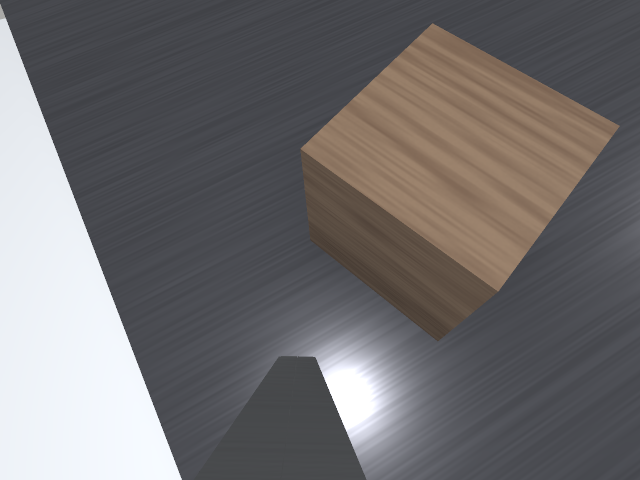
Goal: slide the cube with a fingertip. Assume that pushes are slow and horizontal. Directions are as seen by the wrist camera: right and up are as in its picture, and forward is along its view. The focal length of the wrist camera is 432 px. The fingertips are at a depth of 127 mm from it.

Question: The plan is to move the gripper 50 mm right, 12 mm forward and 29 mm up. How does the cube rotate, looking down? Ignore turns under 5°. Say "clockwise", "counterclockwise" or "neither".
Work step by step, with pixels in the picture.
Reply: The push goes from [297, 364] to [455, 262].
In the picture, it goes mostly right.
The center of mass is at [435, 194]. Projected to the push's height, it's at [425, 215].
The push's line passes below the center of mass.
Pushing right, below the center of mass, turns it counterclockwise.
Answer: counterclockwise
